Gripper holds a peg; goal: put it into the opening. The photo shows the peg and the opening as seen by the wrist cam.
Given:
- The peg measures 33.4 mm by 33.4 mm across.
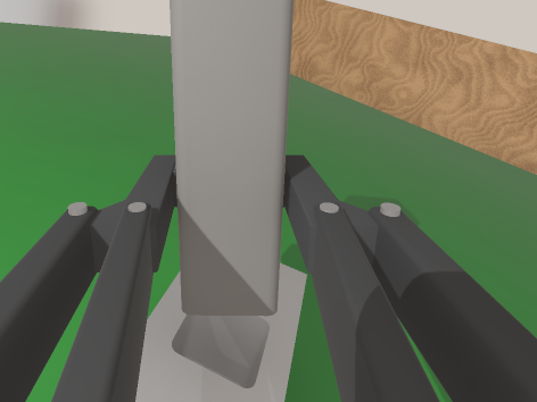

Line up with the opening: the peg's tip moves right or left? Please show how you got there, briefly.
Lower end at (228, 283), opening at (223, 334)
Gap along the axis ≈ 25.5 mm
Pushed straight in, it lands at (212, 329)
Its miss has a component of 11.6 px left
Scale that way ≈ 2.52 px/mm
Offset = 11.6 / 2.52 = 4.6 mm
=> Right

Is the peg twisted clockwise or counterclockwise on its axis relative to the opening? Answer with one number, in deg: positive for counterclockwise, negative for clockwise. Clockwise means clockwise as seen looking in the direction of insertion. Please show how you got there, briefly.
Across its lower end, its midline runs from (184, 282) to (272, 283)
Matched to the opening, that would run from (188, 274) to (272, 292)
So it's rolled about 18° counterclockwise
=> +18

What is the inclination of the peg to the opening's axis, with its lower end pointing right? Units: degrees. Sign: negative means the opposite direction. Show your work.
Lower end at (228, 283)
50 mm back along its center line: (229, 159)
If it were straight, that would be at (266, 170)
The difference has a component of 38.7 px left
At about 3.0 px/mm, that's 38.7 / 3.0 = 12.9 mm
Its upper end leans asin(12.9 / 50) = 15° that way, so its lower end points right
=> +15

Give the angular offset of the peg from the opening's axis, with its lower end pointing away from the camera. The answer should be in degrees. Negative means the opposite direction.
-2

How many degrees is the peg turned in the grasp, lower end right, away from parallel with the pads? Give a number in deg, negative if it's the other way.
0

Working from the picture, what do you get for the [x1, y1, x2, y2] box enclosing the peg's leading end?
[180, 256, 279, 316]

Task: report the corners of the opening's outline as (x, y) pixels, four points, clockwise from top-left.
(200, 289), (271, 322), (252, 392), (167, 348)

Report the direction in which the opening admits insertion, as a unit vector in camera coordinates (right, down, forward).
[-0.23, 0.89, 0.39]

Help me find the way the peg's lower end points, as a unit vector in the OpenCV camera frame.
[0.01, 0.95, 0.30]

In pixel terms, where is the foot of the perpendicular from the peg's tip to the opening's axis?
(239, 287)
